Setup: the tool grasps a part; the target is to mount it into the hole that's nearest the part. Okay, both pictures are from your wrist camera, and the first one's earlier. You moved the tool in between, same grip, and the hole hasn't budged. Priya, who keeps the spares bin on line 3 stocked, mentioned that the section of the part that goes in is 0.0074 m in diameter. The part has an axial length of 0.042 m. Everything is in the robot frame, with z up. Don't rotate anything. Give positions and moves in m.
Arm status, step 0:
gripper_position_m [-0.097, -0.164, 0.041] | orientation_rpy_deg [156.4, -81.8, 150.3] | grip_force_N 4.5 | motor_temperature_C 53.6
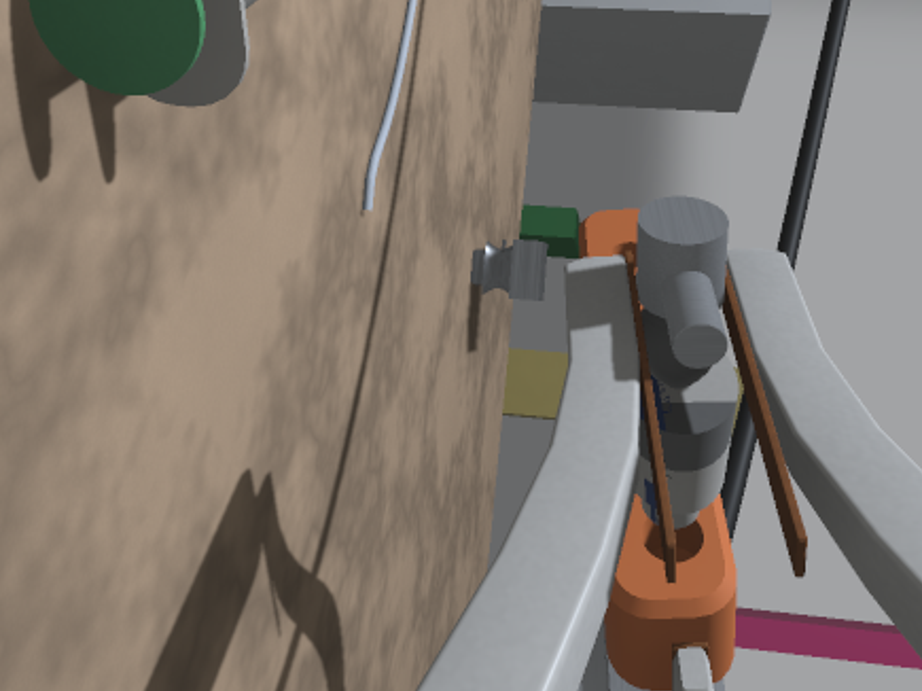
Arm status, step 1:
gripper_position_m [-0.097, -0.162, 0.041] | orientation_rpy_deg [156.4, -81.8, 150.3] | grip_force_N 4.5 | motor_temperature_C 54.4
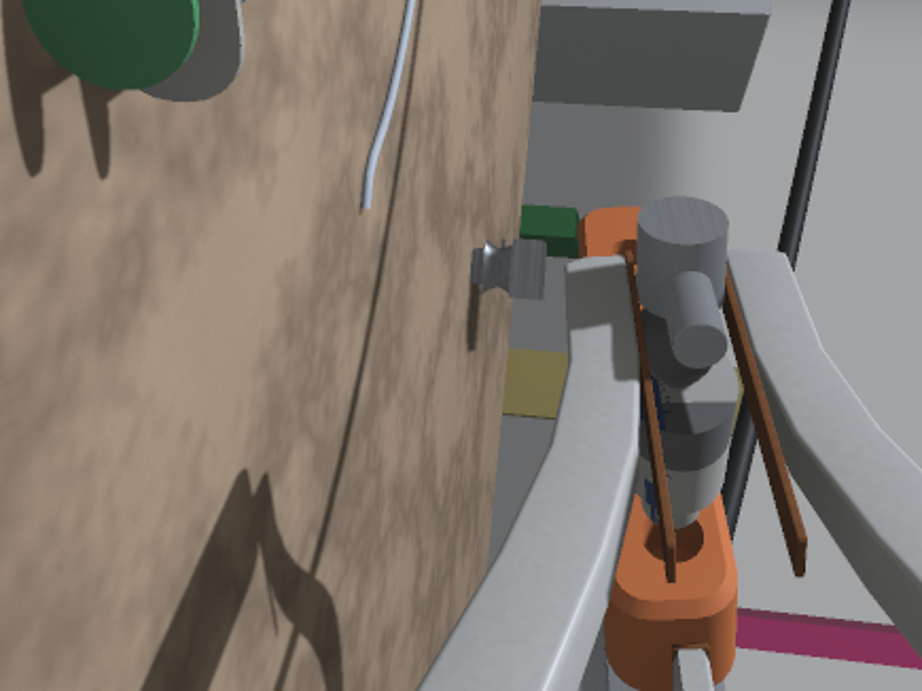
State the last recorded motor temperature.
54.4 C
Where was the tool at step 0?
[-0.097, -0.164, 0.041]
